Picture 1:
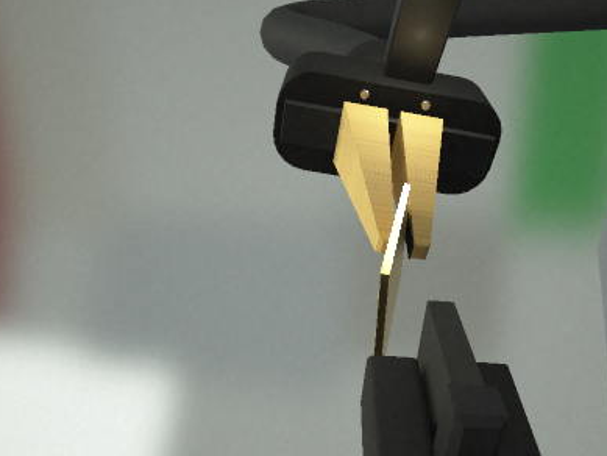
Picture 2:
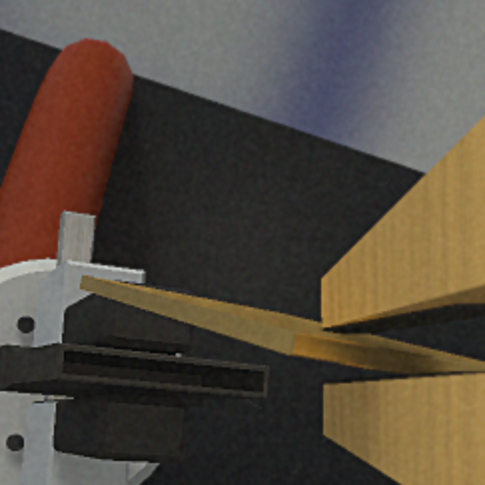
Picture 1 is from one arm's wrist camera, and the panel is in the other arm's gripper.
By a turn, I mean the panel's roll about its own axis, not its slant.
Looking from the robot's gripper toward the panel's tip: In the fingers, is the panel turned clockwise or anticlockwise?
Clockwise
